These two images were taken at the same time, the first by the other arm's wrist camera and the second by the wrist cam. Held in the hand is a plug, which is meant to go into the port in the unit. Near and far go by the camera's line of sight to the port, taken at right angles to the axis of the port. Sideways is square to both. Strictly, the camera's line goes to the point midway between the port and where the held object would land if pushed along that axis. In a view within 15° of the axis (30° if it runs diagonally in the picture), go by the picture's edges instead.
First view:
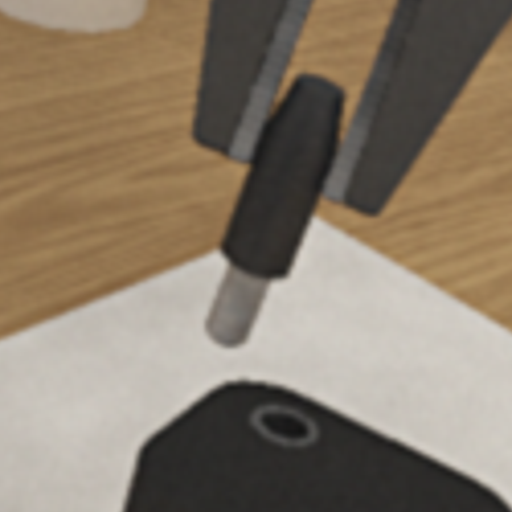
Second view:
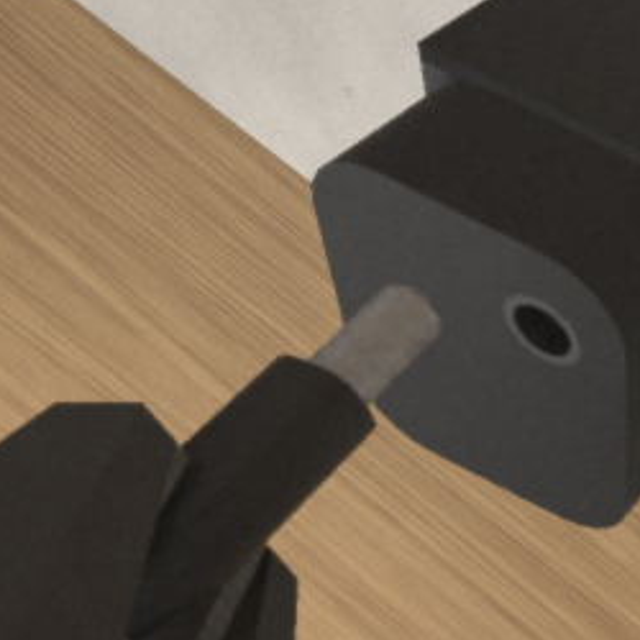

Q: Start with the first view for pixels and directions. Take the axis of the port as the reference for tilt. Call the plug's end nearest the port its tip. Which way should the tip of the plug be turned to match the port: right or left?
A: Right
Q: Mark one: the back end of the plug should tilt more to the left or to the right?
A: left
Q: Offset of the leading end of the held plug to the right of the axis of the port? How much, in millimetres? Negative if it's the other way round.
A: -10
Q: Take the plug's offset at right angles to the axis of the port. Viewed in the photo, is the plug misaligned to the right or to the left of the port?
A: Left
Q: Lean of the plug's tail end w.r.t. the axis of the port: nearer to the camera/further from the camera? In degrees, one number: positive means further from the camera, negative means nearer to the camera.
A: -1
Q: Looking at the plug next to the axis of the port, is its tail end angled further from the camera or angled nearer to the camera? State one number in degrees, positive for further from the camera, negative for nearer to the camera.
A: -1
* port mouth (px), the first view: (284, 425)
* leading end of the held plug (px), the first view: (223, 338)
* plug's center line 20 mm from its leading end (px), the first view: (281, 190)
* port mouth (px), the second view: (542, 330)
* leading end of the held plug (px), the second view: (419, 303)
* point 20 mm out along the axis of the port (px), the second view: (390, 473)
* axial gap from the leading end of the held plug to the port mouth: 10 mm
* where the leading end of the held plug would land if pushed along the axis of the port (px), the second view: (493, 240)
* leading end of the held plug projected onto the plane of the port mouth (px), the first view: (204, 406)
